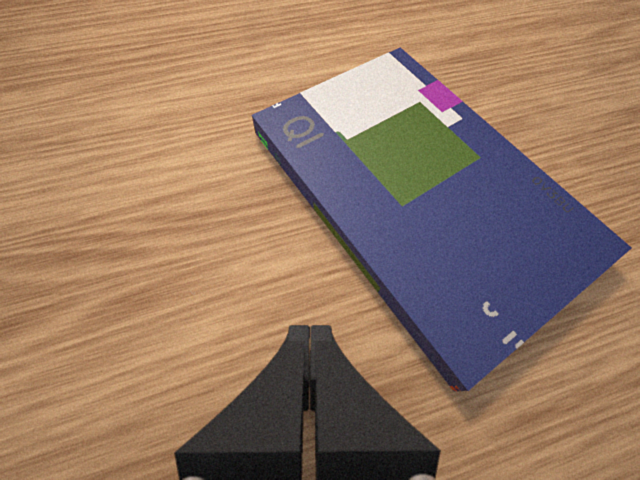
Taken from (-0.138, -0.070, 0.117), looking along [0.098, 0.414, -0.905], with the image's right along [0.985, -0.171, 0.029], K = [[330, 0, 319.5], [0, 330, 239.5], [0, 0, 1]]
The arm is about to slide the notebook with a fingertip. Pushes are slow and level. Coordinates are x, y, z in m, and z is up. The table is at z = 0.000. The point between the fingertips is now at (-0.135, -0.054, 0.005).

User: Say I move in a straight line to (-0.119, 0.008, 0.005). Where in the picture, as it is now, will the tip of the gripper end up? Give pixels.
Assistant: (324, 178)

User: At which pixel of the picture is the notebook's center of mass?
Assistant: (421, 184)

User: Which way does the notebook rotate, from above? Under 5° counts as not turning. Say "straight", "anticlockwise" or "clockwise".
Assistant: clockwise

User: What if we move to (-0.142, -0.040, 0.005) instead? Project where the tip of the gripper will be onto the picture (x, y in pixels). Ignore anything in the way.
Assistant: (285, 300)
